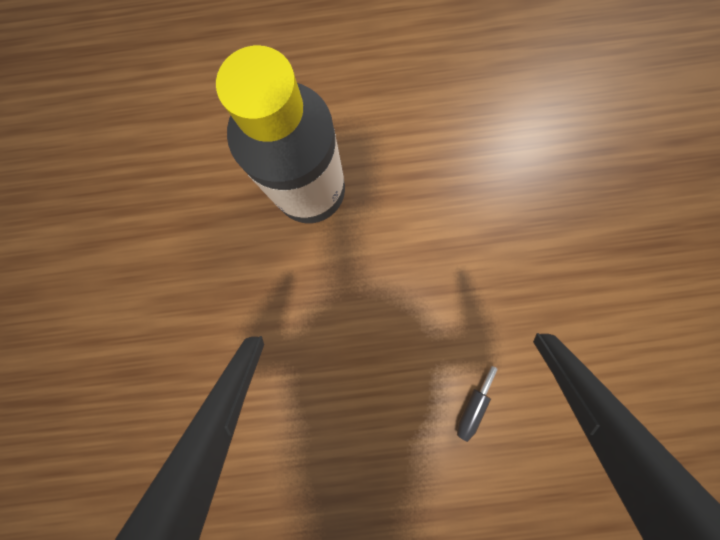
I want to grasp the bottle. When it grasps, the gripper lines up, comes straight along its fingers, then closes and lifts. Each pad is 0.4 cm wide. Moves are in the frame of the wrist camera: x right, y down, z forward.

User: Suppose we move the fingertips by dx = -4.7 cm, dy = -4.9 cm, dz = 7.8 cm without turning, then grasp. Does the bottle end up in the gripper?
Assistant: No
